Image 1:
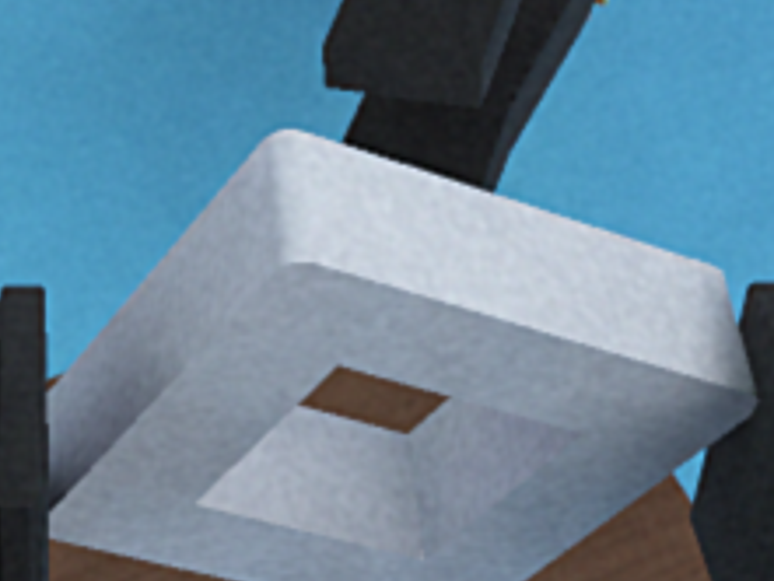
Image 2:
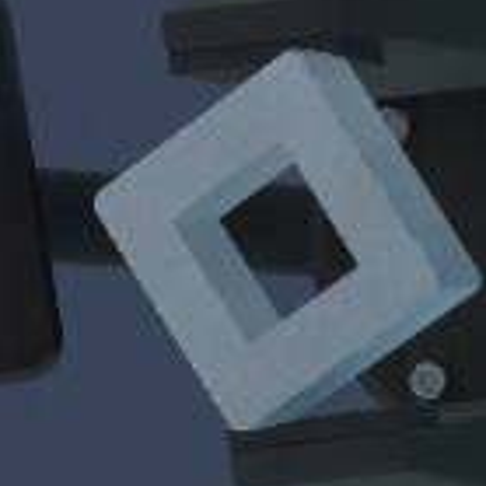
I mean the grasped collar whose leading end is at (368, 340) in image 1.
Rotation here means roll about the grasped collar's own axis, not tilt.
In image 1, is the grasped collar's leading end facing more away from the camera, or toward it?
away
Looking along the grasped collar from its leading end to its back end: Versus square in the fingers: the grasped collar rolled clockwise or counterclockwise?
counterclockwise
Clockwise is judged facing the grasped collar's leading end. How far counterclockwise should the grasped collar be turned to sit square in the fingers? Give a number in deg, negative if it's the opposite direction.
-26
